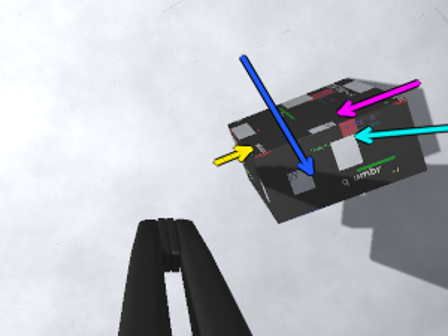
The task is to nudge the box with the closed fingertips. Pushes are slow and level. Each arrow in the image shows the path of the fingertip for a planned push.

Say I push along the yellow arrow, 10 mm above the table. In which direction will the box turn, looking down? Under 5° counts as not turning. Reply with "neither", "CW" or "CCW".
neither
